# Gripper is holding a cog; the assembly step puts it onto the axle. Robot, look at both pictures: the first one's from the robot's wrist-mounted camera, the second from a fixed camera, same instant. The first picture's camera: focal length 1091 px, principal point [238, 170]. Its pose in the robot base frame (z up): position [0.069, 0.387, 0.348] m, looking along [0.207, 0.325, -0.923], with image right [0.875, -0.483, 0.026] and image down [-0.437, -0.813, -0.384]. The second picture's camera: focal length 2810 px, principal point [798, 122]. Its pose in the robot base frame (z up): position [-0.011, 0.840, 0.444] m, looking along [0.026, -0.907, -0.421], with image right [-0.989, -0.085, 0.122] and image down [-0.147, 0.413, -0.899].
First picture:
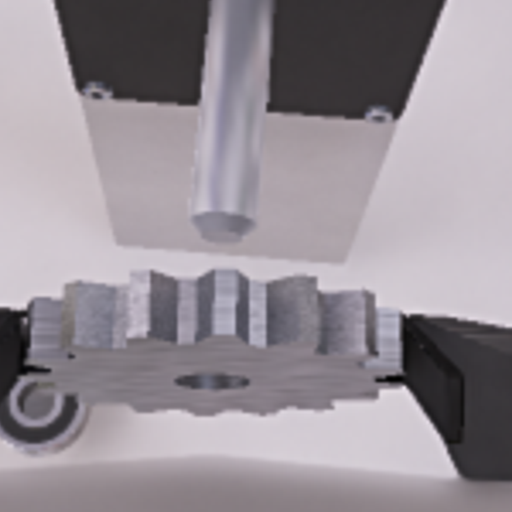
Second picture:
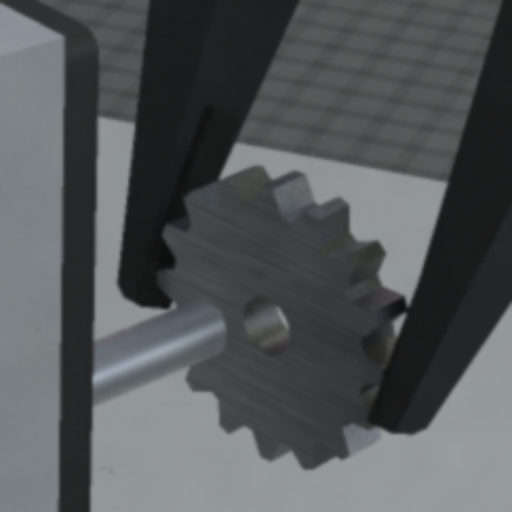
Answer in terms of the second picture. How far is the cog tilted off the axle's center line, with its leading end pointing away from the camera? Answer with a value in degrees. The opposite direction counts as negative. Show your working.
Leading end at [266, 326]
10 mm back along its center line: [306, 306]
If it were straight, that would be at [309, 308]
The difference has a component of 1.9 px farther from the camera
At about 3.52 px/mm, that's 1.9 / 3.52 = 0.5 mm
Its rear end leans asin(0.5 / 10) = 3° that way, so its leading end points closer to the camera
Answer: -3

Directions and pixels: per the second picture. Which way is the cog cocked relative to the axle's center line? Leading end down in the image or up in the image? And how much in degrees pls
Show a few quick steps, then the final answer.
Leading end at [266, 326]
10 mm back along its center line: [306, 306]
If it were straight, that would be at [309, 308]
The difference has a component of 2.5 px up in the image
At about 5.69 px/mm, that's 2.5 / 5.69 = 0.4 mm
Its rear end leans asin(0.4 / 10) = 2° that way, so its leading end points down in the image
Answer: down, 2 deg

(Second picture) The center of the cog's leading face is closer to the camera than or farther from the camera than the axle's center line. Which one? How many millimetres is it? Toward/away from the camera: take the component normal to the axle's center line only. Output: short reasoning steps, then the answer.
The second picture: leading end at [266, 326], axle at [215, 323]
The first picture: leading end at [213, 324], axle at [221, 237]
Let g be the gap along the axis, d the offset away from the second picture's camera, and s the offset downward in the second picture
s ≈ 3.8 mm
In the second picture it looks 7.8 mm out along the axis: 0.81 g - 0.58 d = 7.8
In the first picture it looks 12.4 mm out along the axis: 0.95 g + 0.2 d + 0.26 s = 12.4
Solving: g = 11.5 mm, d = 2.6 mm
Answer: farther, 2.6 mm
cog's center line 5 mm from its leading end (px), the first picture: [213, 359]
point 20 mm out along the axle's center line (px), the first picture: [209, 377]
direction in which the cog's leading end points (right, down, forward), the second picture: [-0.56, 0.29, -0.78]
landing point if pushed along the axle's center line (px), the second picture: [215, 347]
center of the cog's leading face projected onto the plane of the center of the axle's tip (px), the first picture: [220, 247]
